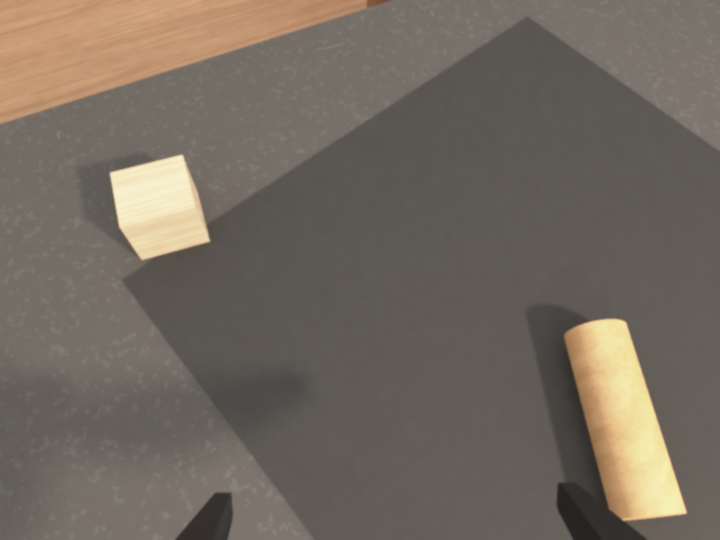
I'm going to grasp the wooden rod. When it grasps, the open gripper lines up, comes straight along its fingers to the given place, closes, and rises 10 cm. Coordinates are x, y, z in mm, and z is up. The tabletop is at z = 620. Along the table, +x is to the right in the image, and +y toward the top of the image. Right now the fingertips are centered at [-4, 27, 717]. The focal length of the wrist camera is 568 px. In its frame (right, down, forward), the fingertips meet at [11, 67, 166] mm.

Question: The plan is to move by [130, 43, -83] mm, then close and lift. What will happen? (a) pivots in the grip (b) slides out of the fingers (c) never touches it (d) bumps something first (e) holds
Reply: e

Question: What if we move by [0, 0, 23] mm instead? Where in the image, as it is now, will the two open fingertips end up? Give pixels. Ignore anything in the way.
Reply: [215, 494] and [586, 483]

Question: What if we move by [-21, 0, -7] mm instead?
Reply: [167, 505] and [482, 496]
